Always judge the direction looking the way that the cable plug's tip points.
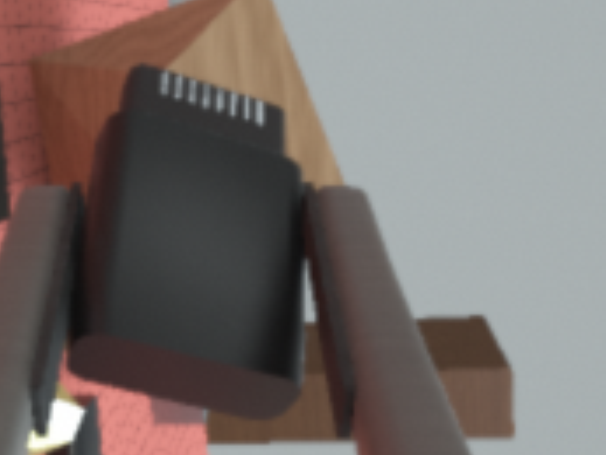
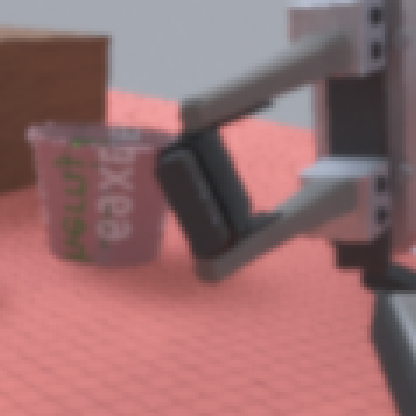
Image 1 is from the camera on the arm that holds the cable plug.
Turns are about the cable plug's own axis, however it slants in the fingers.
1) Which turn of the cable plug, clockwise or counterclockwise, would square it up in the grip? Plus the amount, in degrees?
counterclockwise, 21 degrees

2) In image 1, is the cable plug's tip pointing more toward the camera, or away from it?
away

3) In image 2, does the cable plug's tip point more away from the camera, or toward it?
toward
